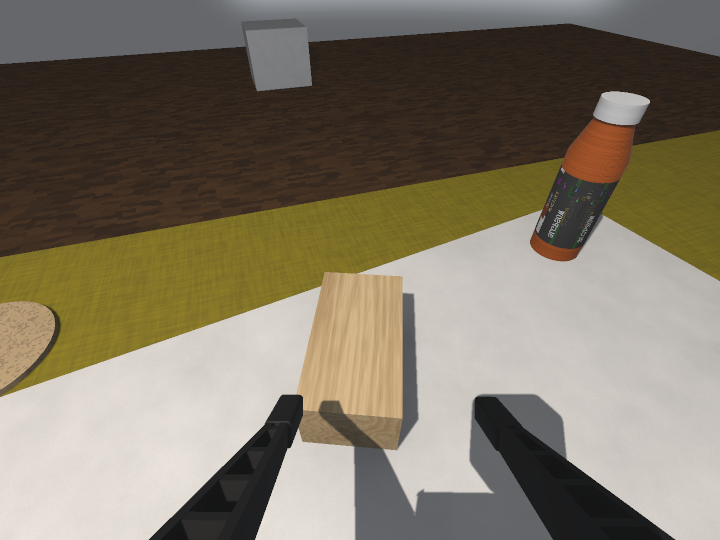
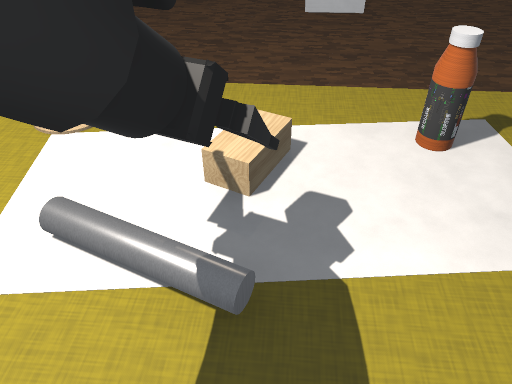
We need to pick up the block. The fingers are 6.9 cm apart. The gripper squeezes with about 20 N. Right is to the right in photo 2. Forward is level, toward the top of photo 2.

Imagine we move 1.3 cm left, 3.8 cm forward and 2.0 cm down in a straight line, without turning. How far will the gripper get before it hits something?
All the way
